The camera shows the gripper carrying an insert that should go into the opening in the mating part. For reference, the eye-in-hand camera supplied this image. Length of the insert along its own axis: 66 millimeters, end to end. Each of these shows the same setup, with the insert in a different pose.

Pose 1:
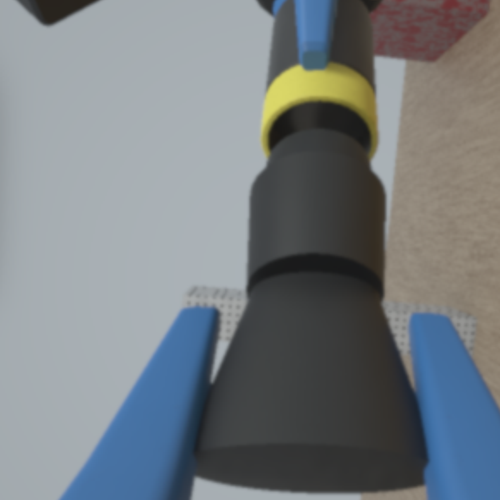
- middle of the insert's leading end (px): (318, 167)
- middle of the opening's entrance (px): (319, 143)
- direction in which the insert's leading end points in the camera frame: [0.04, -0.82, 0.57]

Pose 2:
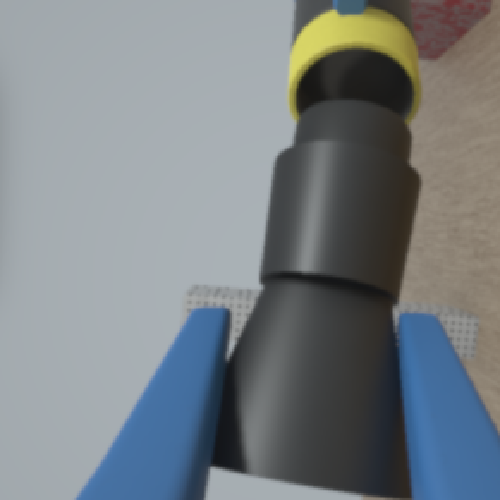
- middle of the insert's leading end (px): (354, 130)
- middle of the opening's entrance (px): (354, 100)
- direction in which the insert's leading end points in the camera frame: [0.17, -0.96, 0.24]

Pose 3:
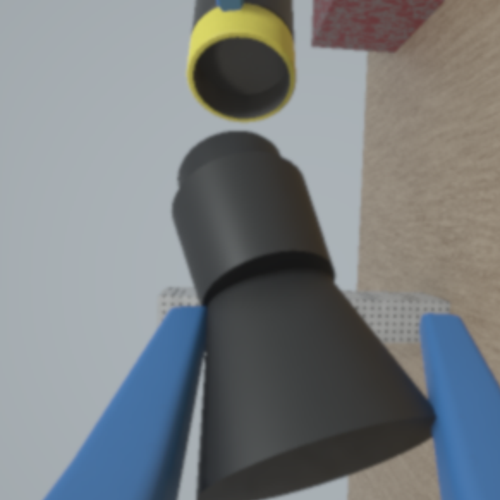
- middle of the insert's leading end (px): (229, 170)
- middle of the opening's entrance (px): (241, 80)
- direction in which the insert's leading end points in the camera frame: [-0.29, -0.80, 0.53]

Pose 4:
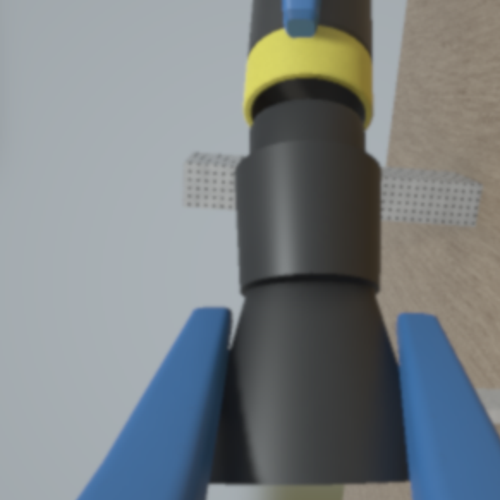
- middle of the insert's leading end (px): (307, 130)
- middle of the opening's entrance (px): (308, 116)
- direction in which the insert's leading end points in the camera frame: [-0.01, -0.96, 0.26]

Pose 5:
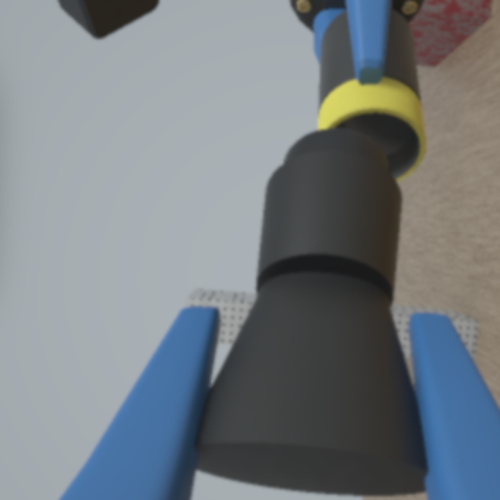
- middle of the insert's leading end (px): (336, 166)
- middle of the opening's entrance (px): (371, 151)
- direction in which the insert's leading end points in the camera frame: [0.10, -0.83, 0.55]
